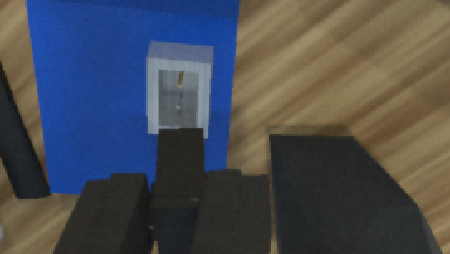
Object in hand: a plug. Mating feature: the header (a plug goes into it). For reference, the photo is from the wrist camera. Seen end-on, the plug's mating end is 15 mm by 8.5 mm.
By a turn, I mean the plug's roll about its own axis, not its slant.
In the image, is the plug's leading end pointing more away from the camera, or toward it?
away

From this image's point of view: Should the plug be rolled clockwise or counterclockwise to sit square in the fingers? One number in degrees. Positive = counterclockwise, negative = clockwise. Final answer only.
6

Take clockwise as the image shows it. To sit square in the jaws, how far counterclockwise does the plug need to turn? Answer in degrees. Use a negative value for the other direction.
6

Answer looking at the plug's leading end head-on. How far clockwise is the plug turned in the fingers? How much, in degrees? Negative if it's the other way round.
-6
